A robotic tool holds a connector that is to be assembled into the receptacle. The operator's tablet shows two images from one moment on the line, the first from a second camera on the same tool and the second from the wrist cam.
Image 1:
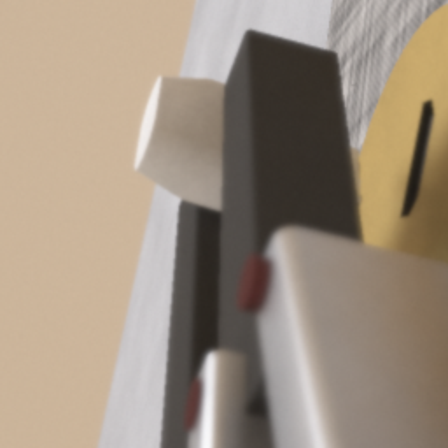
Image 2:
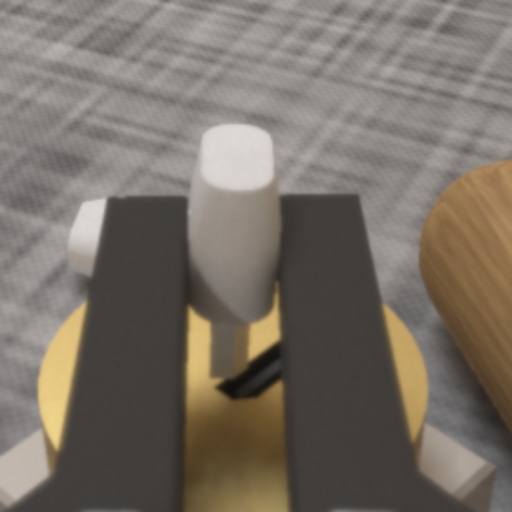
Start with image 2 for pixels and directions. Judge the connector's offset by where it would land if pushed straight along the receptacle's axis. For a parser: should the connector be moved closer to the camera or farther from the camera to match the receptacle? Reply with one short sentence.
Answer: It should be moved farther from the camera.
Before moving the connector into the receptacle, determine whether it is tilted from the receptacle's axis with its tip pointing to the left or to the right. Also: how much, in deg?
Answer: 3 deg left
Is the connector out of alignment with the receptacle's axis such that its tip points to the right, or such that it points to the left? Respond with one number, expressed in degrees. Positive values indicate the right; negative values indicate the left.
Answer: -3
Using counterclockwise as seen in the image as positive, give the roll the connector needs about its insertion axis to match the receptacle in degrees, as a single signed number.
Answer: -44
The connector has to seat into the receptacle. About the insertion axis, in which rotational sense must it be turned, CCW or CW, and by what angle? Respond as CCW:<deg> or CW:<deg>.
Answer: CW:44
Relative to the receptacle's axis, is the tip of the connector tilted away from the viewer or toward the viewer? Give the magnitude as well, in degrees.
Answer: 2 deg toward
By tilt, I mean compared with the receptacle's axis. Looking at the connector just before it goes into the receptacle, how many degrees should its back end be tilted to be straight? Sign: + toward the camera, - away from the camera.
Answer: +2°
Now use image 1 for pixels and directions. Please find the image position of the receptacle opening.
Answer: [418, 157]
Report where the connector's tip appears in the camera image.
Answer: [353, 187]
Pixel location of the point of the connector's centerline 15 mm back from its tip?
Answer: [238, 151]
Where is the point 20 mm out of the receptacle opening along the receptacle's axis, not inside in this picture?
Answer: [263, 117]
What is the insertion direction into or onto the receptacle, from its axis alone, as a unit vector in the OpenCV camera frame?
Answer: [0.96, 0.24, 0.17]
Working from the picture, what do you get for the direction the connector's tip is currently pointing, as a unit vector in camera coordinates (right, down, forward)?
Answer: [0.94, 0.30, 0.17]
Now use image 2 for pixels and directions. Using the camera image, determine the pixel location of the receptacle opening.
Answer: [269, 367]
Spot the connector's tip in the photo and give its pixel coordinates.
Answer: [228, 341]
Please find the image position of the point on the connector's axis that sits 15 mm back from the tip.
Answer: [233, 240]
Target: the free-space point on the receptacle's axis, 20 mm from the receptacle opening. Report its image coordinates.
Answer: [270, 242]
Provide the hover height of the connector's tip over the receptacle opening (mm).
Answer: 6.8
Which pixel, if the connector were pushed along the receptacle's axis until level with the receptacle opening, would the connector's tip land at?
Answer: [229, 382]
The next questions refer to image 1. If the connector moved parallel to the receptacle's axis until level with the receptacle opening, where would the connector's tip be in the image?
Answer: [405, 200]
